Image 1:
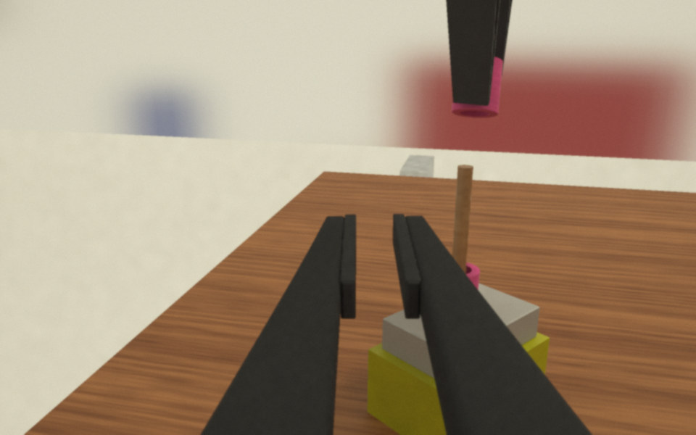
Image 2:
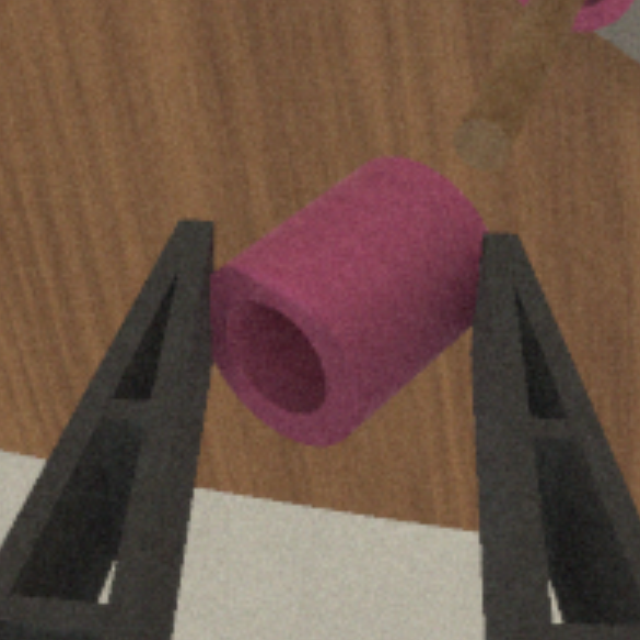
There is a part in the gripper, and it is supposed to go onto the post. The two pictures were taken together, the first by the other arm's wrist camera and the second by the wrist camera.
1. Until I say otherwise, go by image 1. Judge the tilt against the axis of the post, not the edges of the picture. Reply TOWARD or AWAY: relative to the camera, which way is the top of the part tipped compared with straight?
AWAY
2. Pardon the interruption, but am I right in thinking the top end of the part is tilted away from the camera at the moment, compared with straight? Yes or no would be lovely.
Yes
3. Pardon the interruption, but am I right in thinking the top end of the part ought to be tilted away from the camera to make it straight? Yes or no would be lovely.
No
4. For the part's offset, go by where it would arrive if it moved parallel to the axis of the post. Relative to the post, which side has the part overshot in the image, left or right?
Right
